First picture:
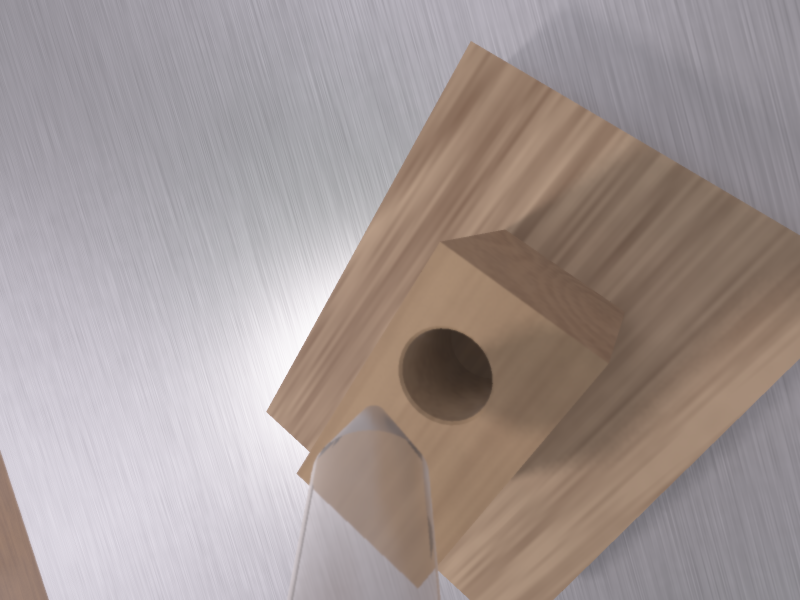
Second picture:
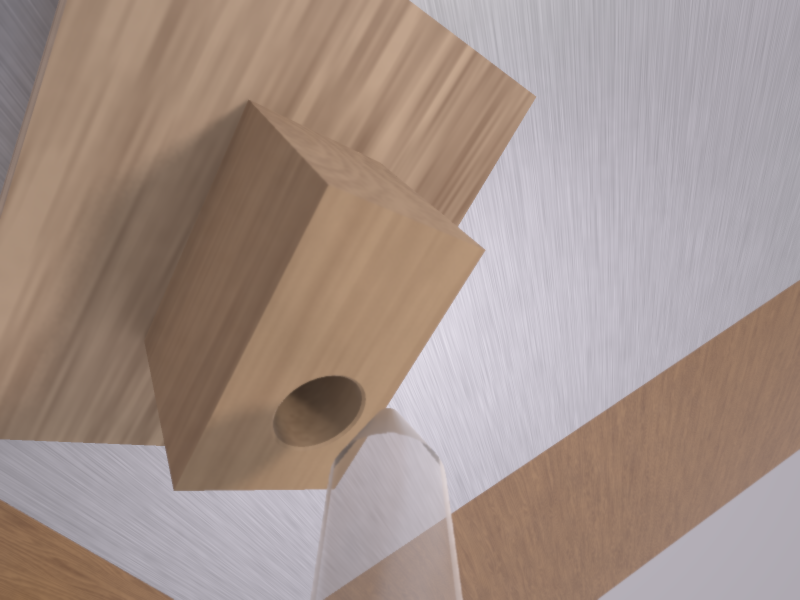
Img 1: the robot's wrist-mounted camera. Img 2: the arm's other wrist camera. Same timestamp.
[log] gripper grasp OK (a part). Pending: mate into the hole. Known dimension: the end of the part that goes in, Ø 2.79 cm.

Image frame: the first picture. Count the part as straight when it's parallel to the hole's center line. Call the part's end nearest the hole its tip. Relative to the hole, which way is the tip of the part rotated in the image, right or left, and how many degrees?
Left, 25 degrees
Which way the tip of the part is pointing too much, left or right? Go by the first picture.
It points too much to the left.
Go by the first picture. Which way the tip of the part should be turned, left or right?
It should be turned to the right.
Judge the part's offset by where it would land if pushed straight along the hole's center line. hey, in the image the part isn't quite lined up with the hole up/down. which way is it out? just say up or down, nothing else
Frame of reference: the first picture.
down
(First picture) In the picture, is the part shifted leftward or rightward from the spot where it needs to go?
It's shifted leftward.
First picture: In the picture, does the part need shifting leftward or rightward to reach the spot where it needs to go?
It needs shifting rightward.
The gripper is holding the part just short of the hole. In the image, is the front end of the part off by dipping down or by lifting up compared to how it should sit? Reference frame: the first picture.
up
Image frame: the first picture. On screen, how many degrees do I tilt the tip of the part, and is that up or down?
13°, down
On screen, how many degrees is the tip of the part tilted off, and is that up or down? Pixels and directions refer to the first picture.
13°, up
